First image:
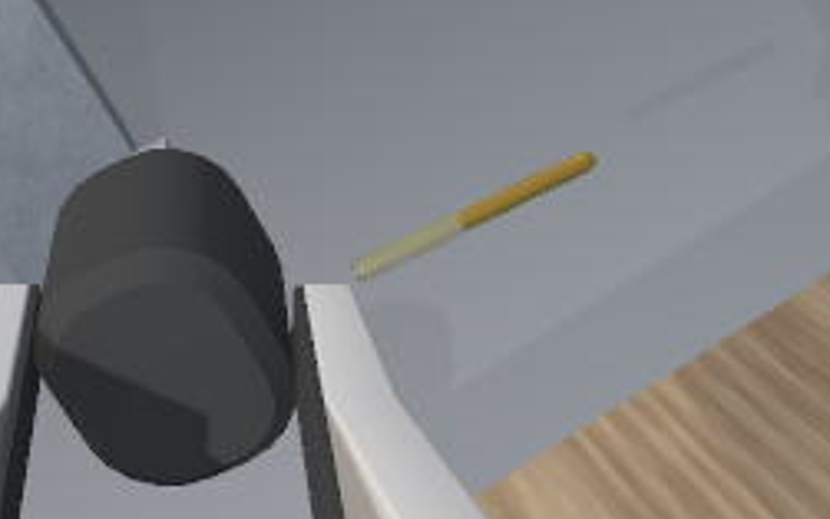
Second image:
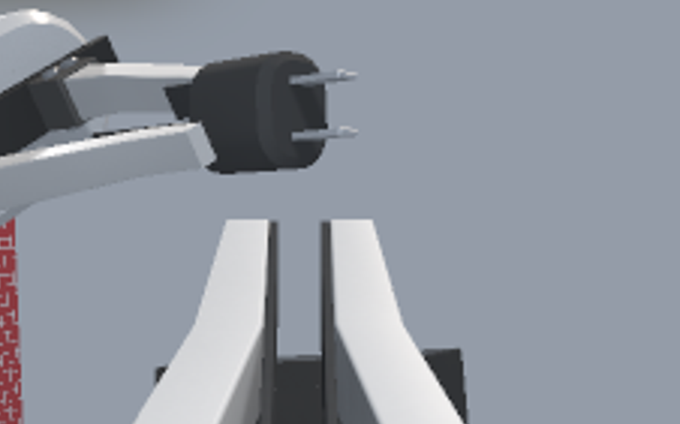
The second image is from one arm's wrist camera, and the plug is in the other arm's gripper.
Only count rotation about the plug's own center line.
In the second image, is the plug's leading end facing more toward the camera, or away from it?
Toward

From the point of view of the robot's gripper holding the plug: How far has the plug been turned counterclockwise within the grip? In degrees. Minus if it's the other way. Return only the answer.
29.2
